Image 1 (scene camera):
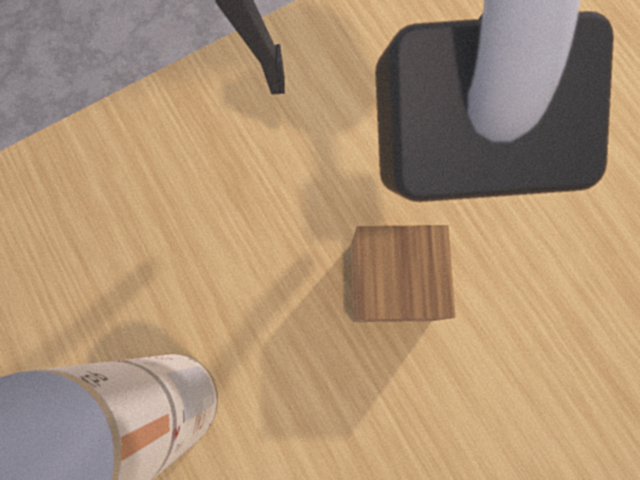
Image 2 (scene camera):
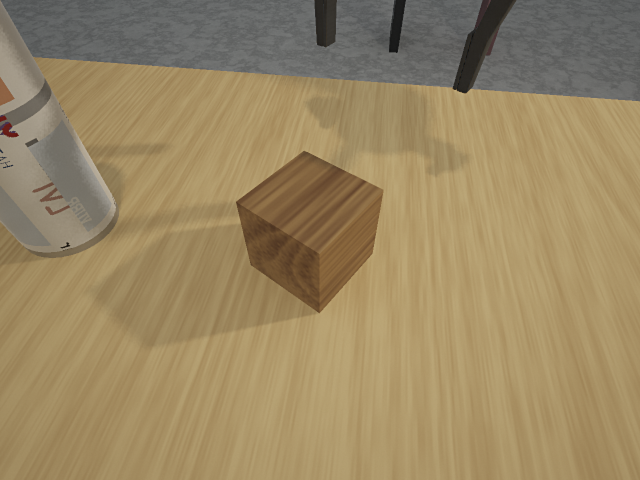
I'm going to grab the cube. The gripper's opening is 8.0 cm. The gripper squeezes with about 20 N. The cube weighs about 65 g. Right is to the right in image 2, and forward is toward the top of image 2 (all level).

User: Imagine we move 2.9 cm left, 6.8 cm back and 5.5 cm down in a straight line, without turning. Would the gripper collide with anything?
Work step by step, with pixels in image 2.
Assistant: Path of the gripper's tip: (388, 63) to (337, 219)
Height above the table: 6.8 cm to 1.3 cm
Nothing is in the way.
Answer: No.
